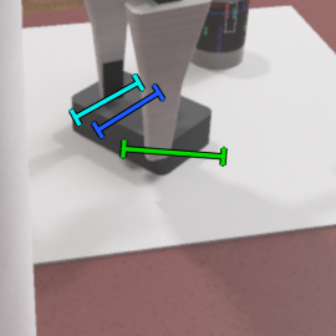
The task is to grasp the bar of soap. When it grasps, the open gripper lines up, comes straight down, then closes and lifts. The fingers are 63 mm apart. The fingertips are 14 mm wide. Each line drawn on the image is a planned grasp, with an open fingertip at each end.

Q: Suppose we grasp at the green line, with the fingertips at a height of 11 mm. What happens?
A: A finger hits the bar of soap on the way in.
